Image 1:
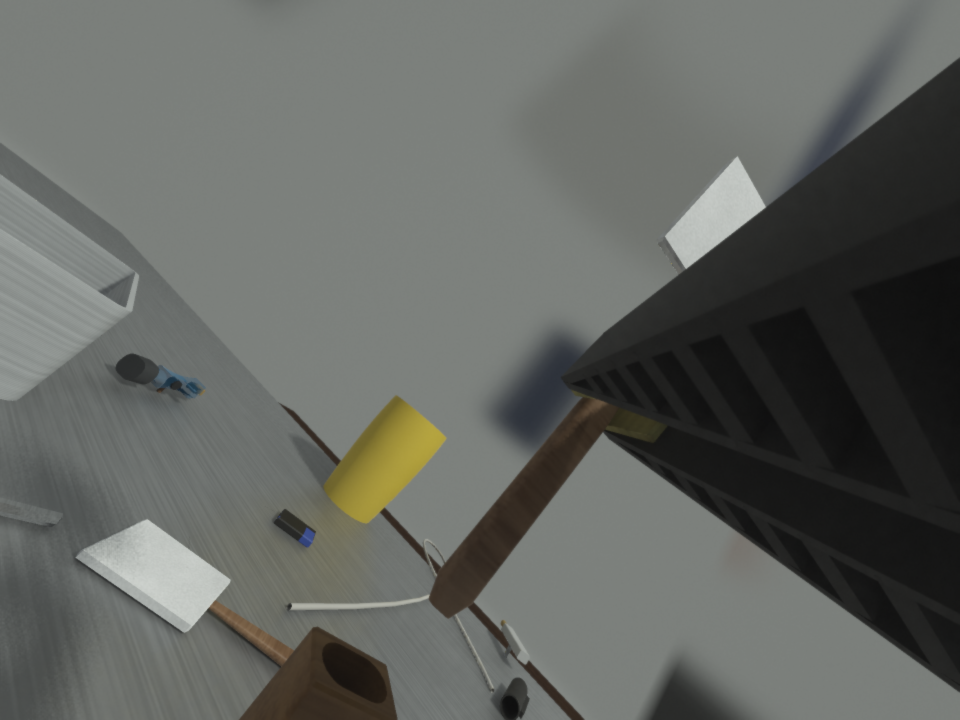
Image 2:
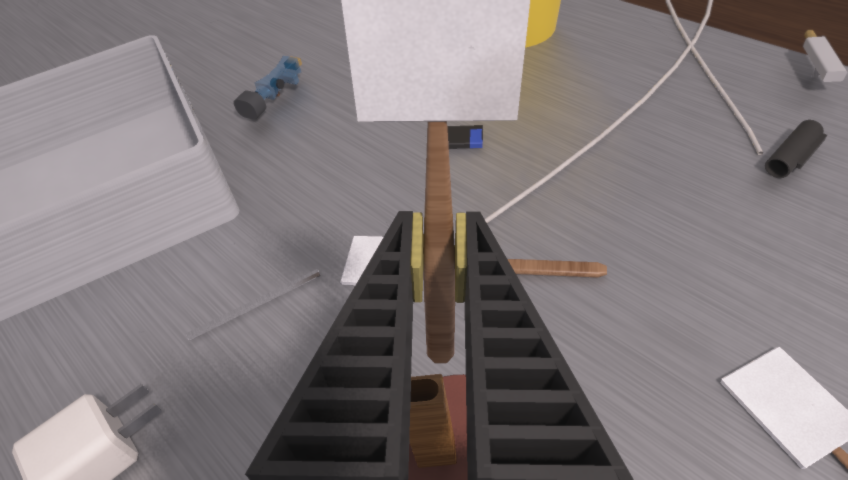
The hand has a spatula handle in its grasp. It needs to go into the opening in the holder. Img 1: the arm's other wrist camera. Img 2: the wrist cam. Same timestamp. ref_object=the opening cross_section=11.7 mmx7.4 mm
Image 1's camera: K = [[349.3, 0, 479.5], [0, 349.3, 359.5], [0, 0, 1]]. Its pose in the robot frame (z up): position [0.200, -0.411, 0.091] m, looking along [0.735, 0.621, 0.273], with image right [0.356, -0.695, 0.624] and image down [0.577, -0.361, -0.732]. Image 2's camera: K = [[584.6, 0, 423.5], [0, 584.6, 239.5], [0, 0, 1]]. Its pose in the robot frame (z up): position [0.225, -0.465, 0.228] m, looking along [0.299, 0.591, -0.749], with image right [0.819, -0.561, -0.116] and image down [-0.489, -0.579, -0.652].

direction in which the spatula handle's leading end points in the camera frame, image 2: [0.03, 0.68, 0.74]

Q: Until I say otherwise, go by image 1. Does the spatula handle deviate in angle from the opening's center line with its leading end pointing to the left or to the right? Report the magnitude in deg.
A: 3° left

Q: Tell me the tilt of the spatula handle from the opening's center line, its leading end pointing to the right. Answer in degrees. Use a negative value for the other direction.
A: -3

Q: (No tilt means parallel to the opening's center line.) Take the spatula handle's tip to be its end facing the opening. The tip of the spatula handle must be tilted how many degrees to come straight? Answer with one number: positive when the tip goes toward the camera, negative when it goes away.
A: -4°
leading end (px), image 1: [438, 608]
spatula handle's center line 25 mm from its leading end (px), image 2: [439, 311]
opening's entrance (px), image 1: [355, 671]
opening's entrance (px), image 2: [420, 390]

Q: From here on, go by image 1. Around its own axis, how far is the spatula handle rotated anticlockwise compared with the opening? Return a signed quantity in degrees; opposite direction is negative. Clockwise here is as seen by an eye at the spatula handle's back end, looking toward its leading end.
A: -4
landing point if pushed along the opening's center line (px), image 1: [391, 674]
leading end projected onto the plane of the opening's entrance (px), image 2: [443, 377]
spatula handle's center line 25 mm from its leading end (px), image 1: [532, 489]
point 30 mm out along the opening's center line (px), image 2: [406, 339]

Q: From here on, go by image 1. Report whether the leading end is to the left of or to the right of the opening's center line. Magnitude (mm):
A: 4.4 mm right

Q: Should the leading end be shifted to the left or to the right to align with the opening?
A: left
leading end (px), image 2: [440, 360]

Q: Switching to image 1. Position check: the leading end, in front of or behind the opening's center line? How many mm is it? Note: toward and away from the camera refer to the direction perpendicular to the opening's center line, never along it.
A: 7.2 mm behind

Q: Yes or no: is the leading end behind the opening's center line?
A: yes
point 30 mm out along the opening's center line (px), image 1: [486, 494]

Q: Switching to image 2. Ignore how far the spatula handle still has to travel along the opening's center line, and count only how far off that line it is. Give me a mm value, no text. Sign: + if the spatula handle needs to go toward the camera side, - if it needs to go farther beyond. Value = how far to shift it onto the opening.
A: 2.3

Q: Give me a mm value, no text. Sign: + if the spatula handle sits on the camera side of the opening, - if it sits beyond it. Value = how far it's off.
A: -2.3

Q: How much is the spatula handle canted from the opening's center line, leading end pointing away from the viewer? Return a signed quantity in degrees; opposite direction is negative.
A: -1

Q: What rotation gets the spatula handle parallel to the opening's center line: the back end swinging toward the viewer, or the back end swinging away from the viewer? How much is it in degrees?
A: 1° toward
